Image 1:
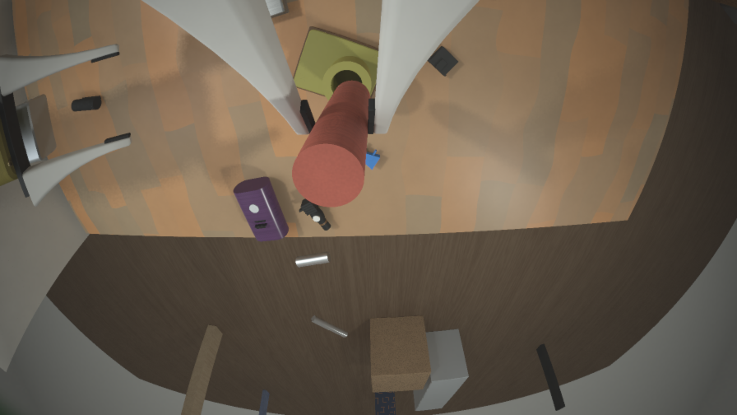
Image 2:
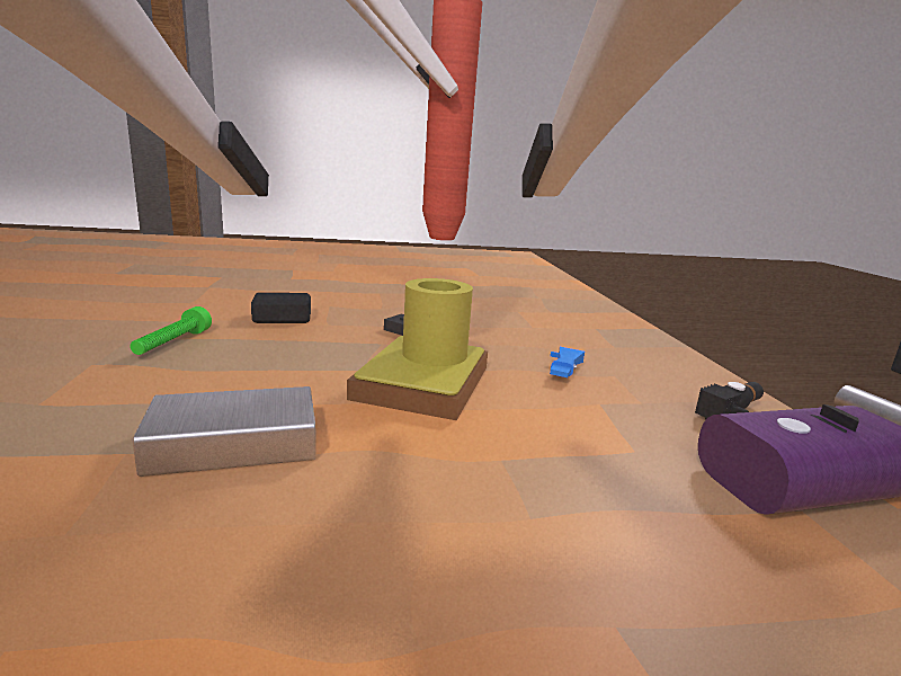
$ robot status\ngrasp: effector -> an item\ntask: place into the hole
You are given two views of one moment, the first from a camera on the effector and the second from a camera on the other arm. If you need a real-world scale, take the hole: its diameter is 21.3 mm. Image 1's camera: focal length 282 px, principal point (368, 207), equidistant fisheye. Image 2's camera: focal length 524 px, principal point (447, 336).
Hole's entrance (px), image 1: (346, 85)
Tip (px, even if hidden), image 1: (353, 93)
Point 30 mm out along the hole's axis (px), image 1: (343, 95)
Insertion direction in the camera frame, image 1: [-0.01, -0.60, 0.80]
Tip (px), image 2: (442, 238)
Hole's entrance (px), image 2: (439, 285)
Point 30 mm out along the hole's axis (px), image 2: (443, 223)
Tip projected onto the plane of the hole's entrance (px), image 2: (439, 283)
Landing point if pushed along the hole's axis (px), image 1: (354, 85)
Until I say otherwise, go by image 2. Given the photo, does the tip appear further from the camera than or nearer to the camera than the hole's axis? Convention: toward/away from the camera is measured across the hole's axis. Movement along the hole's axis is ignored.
Further
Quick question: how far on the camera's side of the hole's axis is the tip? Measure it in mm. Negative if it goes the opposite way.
-5
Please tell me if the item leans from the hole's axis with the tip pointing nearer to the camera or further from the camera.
Further
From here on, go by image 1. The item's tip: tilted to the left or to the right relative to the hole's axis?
Right
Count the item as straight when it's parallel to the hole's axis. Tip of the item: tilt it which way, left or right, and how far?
2° to the left
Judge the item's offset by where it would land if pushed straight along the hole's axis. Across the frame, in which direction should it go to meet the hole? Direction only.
left
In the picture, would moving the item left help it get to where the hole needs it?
Yes
